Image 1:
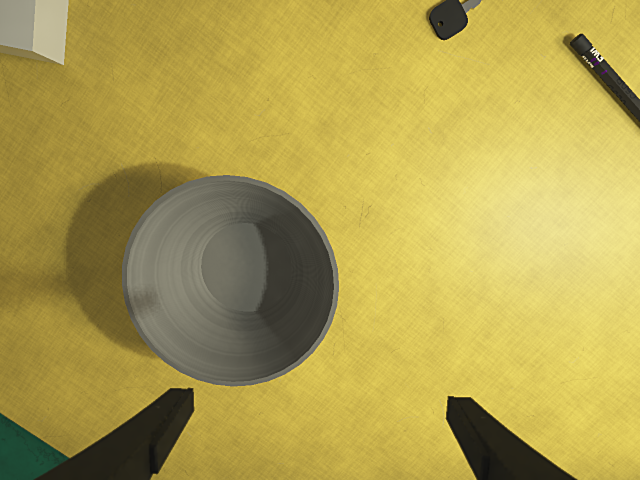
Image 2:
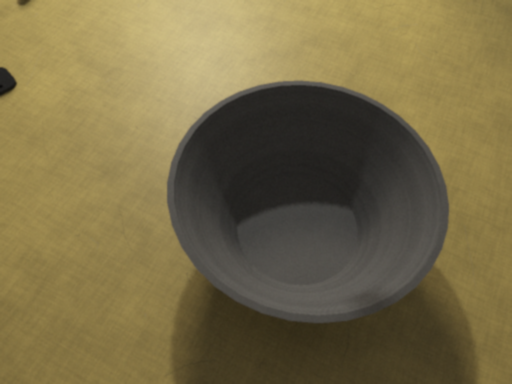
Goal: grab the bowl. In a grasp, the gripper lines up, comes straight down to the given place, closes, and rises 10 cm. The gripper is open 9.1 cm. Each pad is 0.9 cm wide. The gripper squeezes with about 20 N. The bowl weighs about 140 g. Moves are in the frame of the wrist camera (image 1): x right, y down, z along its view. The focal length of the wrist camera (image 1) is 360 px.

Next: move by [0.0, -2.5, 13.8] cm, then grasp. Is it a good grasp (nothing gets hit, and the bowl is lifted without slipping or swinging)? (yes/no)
no

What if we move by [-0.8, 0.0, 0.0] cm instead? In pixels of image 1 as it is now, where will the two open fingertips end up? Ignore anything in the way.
[172, 399] and [423, 406]

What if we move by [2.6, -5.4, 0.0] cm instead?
[266, 249] and [518, 256]

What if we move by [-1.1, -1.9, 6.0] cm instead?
[213, 313] and [385, 318]

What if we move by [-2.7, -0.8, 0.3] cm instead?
[125, 373] and [370, 381]

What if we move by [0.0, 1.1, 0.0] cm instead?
[194, 430] and [446, 438]

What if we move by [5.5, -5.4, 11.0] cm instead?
[333, 244] and [470, 248]

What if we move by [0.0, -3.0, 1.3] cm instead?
[205, 309] and [435, 316]

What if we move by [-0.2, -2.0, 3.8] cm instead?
[218, 319] and [412, 325]
